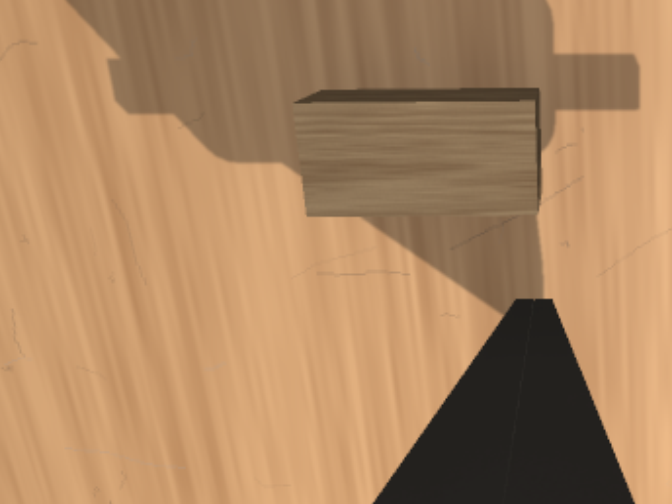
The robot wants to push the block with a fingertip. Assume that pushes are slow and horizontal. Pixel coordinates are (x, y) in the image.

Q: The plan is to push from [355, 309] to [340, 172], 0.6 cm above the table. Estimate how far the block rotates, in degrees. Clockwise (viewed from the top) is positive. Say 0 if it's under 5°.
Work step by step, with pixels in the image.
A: In the image, it goes mostly up.
The center of mass is at [426, 150].
The push's line passes left of the center of mass.
Pushing up, left of the center of mass, turns it clockwise.
Answer: 24
